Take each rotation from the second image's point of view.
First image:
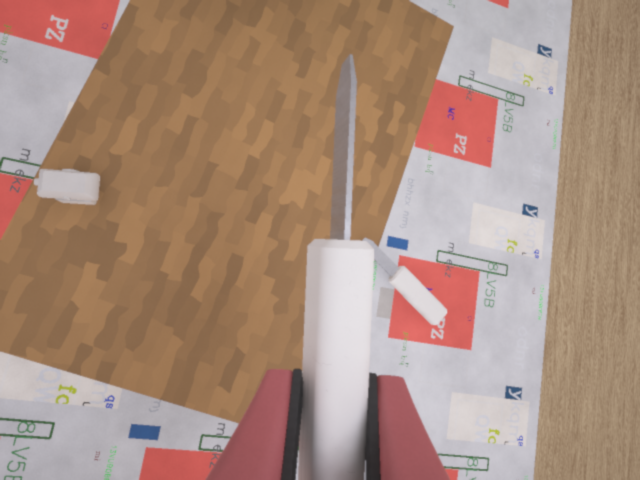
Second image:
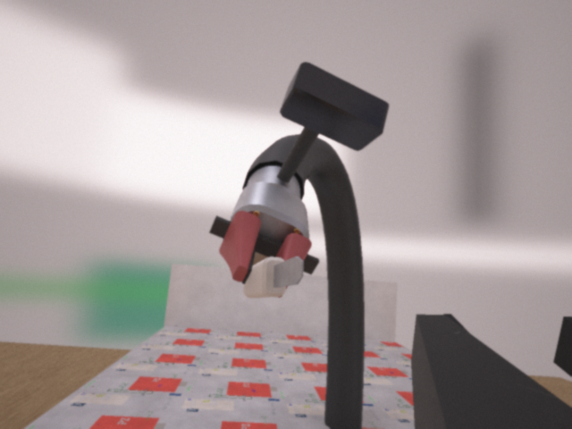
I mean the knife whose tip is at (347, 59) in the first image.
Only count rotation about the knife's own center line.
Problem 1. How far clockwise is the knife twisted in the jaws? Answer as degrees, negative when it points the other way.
-19
